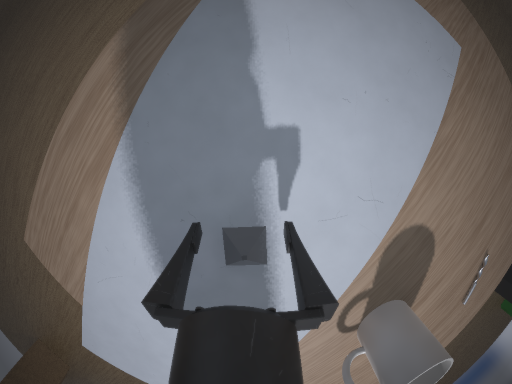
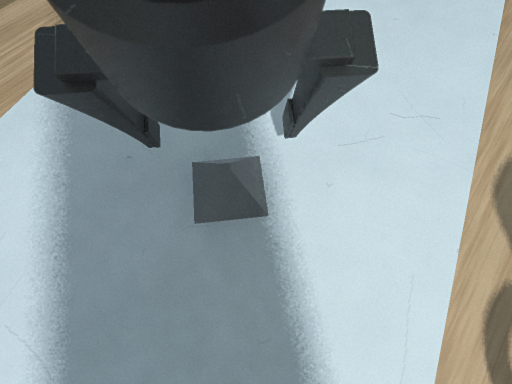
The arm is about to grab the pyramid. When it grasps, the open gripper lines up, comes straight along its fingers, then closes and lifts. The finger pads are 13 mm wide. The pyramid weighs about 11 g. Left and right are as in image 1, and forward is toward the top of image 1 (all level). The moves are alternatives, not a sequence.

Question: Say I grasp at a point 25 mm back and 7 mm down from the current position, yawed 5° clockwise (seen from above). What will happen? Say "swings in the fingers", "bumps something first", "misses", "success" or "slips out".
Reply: slips out

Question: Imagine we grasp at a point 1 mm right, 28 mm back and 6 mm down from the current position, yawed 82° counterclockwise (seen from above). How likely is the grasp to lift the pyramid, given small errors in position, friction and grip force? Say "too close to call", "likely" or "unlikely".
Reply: unlikely

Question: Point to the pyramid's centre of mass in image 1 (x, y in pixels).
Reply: [245, 249]
